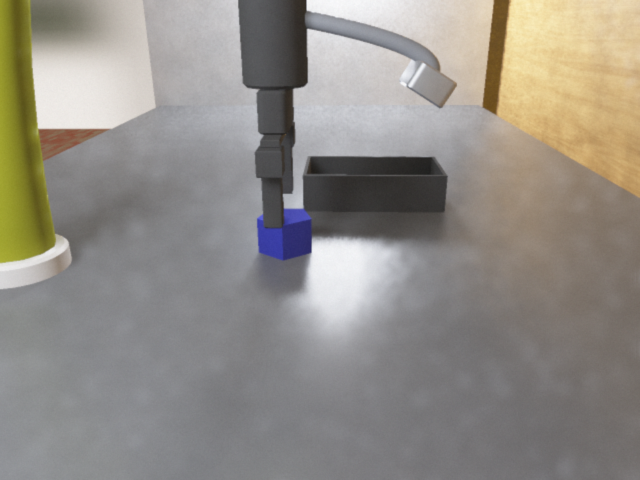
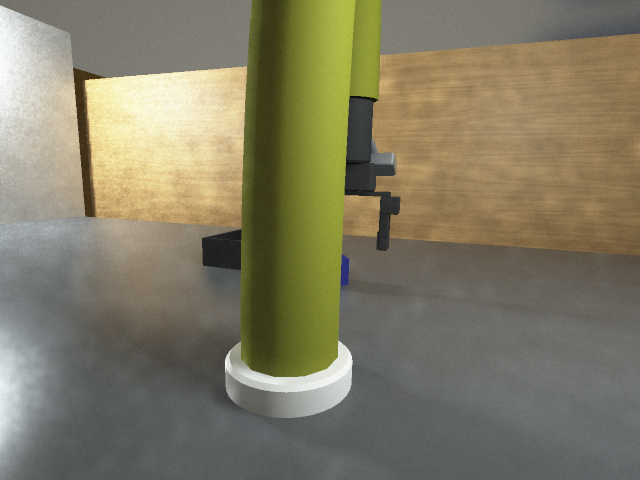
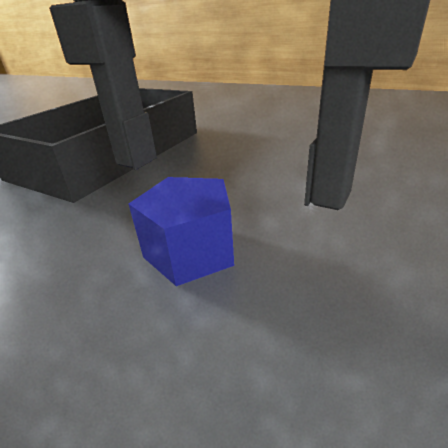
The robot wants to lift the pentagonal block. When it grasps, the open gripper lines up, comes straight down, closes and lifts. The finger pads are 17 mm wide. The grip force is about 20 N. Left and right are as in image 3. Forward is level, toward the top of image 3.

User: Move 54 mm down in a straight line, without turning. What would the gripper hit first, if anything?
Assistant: The pentagonal block
